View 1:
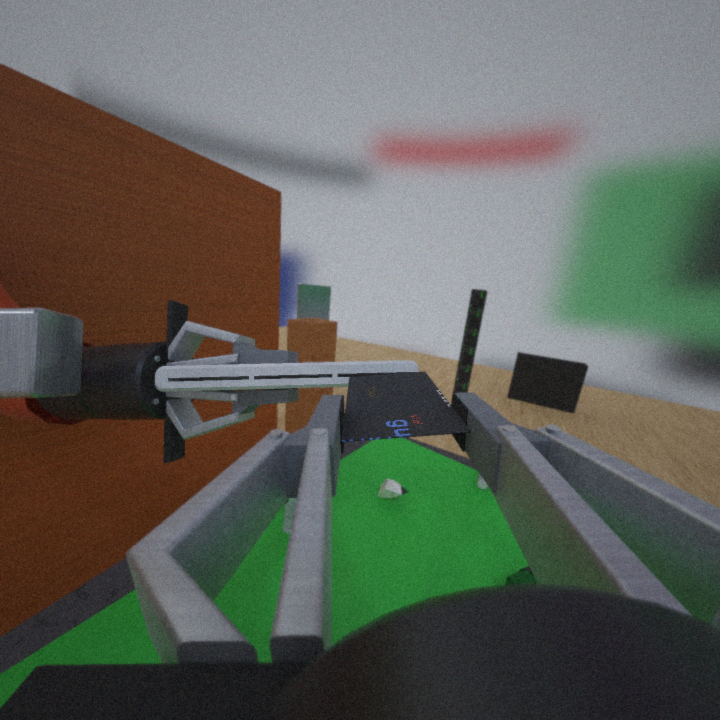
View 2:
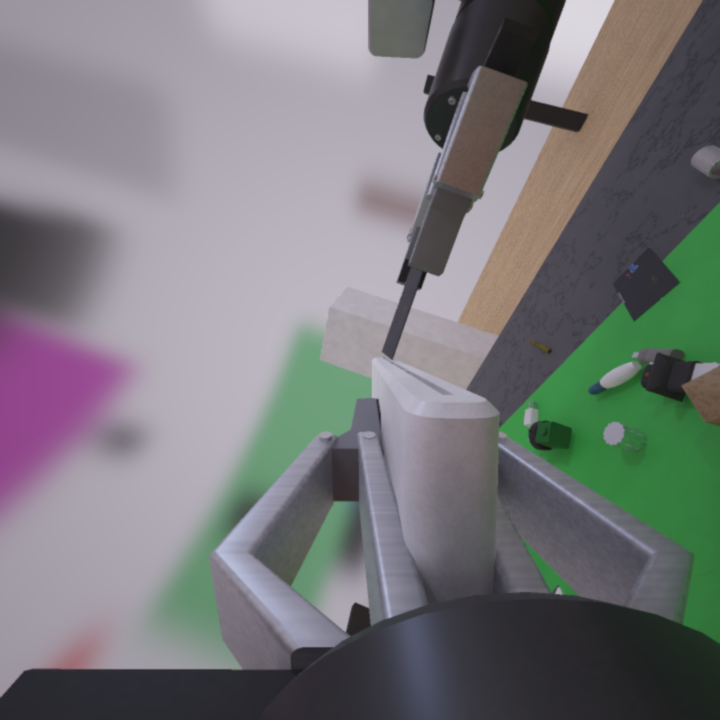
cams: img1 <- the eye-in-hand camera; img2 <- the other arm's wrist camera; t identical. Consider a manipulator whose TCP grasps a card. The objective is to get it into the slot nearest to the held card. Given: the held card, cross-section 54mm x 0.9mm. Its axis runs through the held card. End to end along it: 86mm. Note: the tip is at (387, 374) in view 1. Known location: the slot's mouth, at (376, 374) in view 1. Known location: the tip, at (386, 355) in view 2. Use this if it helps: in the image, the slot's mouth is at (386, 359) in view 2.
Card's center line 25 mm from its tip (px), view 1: (390, 386)
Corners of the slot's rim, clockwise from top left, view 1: (337, 373), (414, 371), (414, 375), (337, 377)
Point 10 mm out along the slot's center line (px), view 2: (386, 345)
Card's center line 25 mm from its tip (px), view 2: (397, 323)
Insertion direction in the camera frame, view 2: [0.00, 1.00, 0.05]
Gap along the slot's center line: 2.5 mm
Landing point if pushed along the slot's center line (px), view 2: (386, 358)
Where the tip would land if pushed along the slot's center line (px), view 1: (386, 374)
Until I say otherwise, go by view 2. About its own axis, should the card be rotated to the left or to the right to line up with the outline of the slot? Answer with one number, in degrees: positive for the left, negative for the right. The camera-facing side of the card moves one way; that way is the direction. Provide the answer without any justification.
+4
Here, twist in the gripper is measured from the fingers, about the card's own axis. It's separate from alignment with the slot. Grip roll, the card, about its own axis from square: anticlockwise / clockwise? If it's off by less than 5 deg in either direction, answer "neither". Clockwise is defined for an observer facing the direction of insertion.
neither
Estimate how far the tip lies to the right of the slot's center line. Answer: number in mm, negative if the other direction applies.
-0.2
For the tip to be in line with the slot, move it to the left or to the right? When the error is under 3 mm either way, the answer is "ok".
ok
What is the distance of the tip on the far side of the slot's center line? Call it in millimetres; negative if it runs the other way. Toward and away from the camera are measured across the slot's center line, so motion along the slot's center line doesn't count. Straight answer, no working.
+7.6
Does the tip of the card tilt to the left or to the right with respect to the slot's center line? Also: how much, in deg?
19 deg left
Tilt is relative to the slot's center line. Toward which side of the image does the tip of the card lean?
Left
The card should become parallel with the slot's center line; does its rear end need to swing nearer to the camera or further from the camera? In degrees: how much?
1 deg further
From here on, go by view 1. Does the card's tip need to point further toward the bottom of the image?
Yes
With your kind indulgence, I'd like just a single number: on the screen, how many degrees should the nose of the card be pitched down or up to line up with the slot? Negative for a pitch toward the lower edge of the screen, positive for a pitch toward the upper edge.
-19°
